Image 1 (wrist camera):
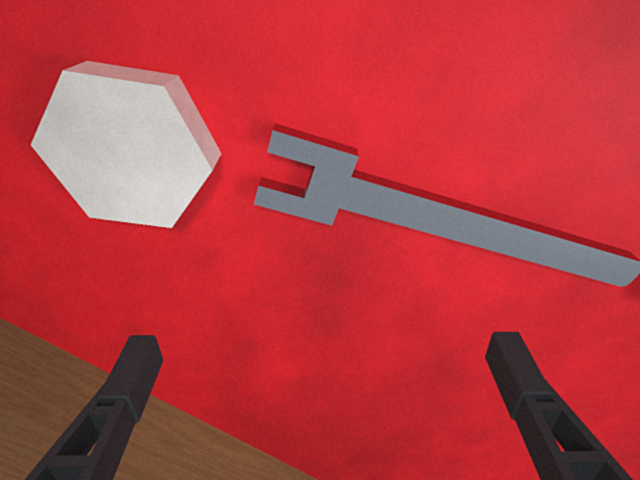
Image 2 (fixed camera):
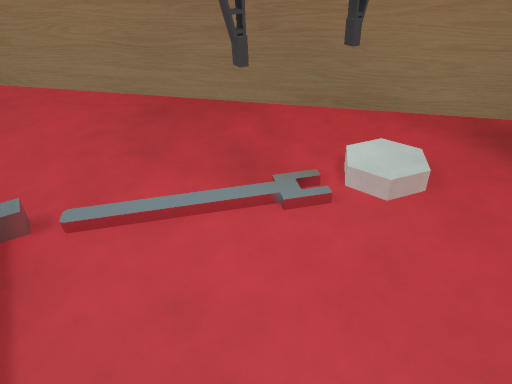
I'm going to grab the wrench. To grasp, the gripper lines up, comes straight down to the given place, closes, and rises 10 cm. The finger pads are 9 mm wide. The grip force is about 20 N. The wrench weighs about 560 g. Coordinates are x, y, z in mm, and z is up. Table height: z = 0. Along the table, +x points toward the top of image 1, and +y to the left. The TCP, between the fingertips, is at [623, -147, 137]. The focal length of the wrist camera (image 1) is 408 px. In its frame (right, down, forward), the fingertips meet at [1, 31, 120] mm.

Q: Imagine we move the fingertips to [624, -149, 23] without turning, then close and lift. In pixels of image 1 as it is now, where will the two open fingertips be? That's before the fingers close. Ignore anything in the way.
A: [235, 179] and [418, 177]

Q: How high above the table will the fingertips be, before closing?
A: 23 mm

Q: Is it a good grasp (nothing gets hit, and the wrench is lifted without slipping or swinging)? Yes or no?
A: No
